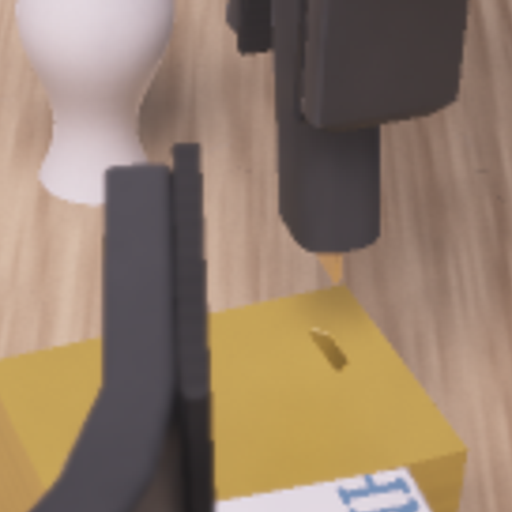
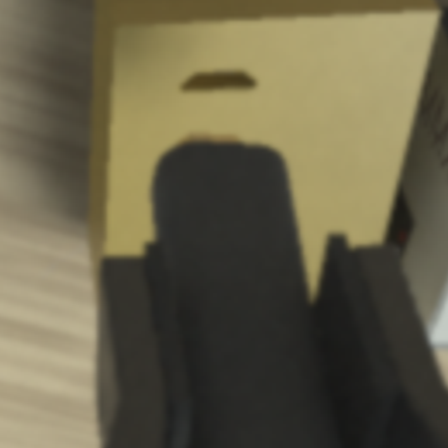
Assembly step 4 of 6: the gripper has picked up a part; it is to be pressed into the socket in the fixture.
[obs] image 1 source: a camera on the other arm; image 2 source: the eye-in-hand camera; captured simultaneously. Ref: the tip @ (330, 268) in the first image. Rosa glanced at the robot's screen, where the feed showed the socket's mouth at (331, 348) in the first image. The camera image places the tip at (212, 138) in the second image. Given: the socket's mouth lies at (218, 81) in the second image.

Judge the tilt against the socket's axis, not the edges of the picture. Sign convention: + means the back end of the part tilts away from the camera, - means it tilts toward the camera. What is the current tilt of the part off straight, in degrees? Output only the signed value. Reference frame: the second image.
+2.9

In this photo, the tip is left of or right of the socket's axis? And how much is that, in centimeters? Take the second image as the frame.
0.21 cm left

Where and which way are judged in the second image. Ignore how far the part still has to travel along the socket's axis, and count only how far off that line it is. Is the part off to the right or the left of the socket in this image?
The left

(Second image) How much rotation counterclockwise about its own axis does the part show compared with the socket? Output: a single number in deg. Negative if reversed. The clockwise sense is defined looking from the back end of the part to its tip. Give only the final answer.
-4.9

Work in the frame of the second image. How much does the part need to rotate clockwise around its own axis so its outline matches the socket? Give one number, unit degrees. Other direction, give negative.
-4.9

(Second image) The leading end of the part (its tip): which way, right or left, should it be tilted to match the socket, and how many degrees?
Left, 4.0°

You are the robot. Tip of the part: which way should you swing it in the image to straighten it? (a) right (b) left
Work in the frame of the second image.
b
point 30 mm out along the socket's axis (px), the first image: (349, 137)
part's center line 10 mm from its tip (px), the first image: (329, 196)
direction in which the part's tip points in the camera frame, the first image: [0.07, 0.78, 0.62]
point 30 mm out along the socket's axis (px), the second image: (266, 263)
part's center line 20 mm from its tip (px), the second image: (230, 278)
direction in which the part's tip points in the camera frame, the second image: [0.04, -0.78, 0.62]
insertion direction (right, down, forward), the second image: [-0.01, -0.74, 0.68]
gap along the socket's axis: 1.05 cm
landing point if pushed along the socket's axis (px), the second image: (198, 81)
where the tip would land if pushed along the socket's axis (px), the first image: (324, 338)
